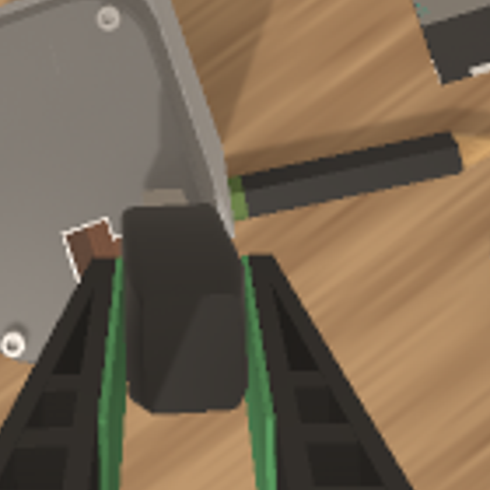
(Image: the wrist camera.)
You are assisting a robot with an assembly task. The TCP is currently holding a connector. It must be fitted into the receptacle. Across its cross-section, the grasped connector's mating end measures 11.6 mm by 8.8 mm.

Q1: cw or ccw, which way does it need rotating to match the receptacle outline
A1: ccw
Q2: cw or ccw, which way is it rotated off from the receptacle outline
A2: cw
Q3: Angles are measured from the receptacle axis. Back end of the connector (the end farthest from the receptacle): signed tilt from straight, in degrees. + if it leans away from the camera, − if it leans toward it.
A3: -3°
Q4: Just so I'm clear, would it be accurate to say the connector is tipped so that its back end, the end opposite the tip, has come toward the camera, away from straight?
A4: Yes
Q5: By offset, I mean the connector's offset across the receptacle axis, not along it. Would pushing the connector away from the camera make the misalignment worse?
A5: No
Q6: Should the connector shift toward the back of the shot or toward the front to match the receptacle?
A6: Toward the back
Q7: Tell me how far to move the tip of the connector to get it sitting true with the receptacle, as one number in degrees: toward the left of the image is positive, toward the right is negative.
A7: -6°
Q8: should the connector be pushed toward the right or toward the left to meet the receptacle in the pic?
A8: toward the left
